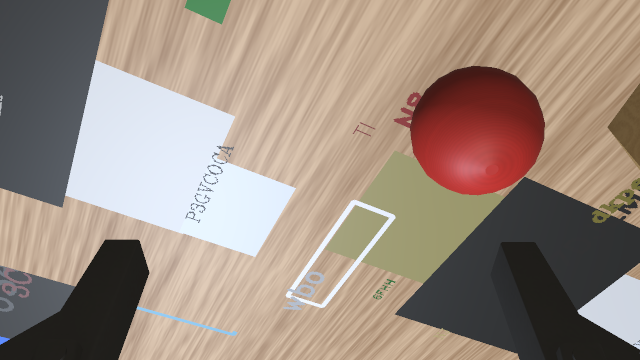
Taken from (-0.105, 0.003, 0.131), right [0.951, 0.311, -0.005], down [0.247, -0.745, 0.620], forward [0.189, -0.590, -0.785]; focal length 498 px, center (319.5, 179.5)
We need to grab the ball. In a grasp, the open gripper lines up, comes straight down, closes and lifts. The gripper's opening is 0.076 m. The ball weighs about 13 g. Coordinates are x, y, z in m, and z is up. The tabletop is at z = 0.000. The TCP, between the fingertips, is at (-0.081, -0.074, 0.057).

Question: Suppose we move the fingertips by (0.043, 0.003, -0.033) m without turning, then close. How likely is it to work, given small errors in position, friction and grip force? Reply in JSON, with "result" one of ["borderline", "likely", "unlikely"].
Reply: {"result": "unlikely"}

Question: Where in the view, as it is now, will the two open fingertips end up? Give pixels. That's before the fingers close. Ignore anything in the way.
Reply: (333, 195) and (603, 196)
